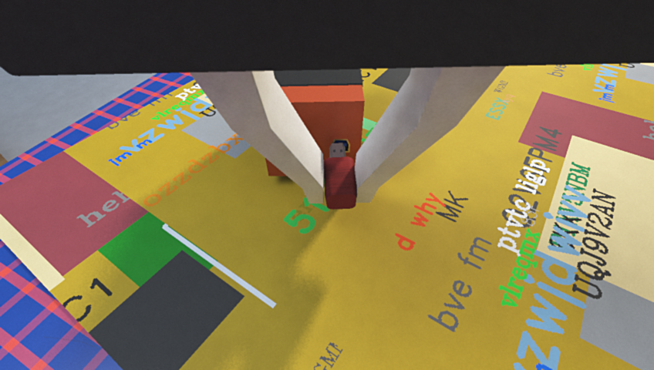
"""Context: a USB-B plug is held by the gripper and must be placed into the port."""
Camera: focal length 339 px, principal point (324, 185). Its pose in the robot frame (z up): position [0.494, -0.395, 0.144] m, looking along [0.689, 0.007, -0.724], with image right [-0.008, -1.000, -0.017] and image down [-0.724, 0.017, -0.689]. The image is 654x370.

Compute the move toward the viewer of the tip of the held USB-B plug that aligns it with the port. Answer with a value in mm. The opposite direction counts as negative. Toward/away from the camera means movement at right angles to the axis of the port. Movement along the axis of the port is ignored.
-0.9
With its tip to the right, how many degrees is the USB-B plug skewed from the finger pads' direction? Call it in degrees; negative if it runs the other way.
-2
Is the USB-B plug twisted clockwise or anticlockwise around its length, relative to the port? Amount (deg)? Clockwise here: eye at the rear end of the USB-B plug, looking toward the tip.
Anticlockwise, 1 degree
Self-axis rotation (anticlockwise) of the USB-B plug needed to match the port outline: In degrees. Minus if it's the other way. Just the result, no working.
-1
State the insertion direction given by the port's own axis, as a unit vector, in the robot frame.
[1.00, 0.00, 0.00]
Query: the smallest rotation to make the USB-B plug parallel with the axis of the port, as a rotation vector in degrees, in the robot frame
[0, 5, -1]
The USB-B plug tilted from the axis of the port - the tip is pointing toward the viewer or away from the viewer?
Toward
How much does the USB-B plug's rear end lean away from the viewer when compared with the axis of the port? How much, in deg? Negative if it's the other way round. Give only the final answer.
5
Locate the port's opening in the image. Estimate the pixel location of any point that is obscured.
(340, 145)
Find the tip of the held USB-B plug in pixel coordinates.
(337, 147)
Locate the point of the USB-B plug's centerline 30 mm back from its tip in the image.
(340, 194)
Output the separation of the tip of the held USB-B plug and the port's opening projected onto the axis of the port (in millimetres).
2.5 mm
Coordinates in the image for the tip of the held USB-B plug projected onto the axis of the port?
(340, 148)
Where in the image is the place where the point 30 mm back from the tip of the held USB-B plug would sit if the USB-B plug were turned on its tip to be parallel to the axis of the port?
(339, 190)
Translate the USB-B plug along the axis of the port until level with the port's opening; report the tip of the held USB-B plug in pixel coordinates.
(336, 144)
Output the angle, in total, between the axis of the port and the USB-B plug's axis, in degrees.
5 degrees
